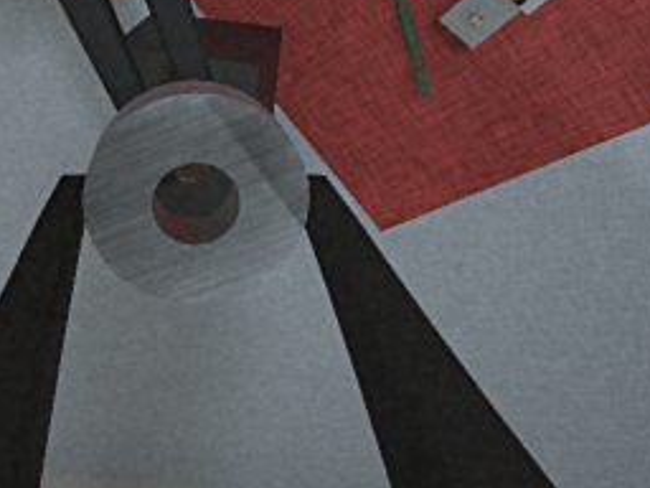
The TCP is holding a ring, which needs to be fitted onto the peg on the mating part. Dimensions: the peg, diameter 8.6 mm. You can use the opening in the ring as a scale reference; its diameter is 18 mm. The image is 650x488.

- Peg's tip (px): (189, 166)
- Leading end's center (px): (192, 181)
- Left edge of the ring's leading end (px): (92, 196)
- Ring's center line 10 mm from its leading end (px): (194, 197)
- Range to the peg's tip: 14.0 cm
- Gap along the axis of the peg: 10 mm
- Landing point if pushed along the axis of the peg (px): (189, 166)
